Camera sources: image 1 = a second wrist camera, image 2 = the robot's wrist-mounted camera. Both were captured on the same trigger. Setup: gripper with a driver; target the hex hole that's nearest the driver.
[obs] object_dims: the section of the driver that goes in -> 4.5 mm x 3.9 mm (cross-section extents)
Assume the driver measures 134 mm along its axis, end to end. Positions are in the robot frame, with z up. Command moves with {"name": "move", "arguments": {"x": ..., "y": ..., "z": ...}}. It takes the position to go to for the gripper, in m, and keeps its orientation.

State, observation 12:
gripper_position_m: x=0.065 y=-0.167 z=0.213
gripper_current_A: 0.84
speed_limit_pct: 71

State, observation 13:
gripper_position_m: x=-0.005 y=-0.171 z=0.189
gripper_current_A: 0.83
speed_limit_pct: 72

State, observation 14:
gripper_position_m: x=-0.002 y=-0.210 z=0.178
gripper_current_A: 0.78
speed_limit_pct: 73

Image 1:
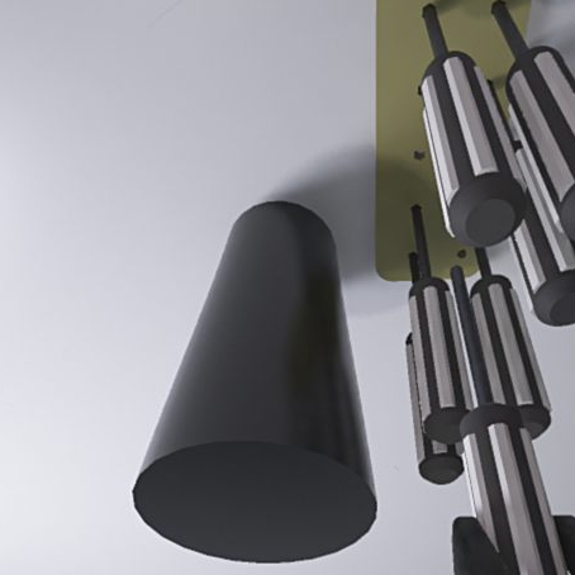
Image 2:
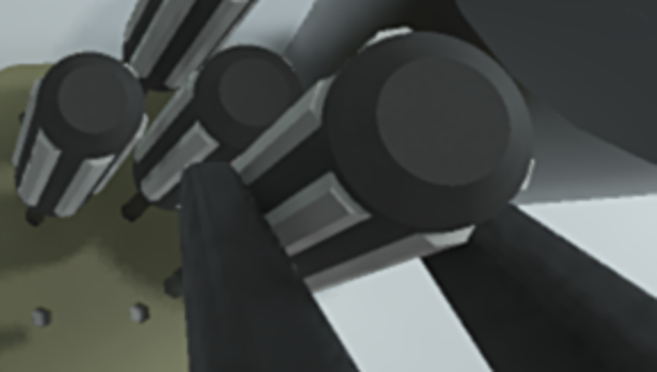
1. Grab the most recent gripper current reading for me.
0.78 A
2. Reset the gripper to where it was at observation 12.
{"name": "move", "arguments": {"x": 0.065, "y": -0.167, "z": 0.213}}
